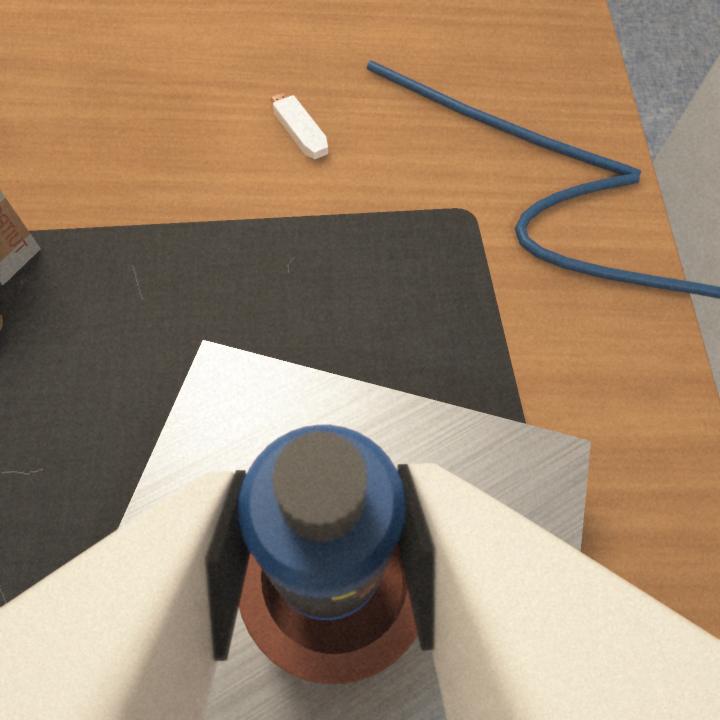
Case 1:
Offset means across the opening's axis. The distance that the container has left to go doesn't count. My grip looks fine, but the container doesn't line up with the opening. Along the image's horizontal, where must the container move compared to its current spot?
To the right of it.
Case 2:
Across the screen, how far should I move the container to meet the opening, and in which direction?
1.8 mm to the right
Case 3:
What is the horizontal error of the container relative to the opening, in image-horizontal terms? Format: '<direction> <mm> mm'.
left 1.8 mm
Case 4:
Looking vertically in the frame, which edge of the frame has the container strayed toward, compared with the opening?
The top edge
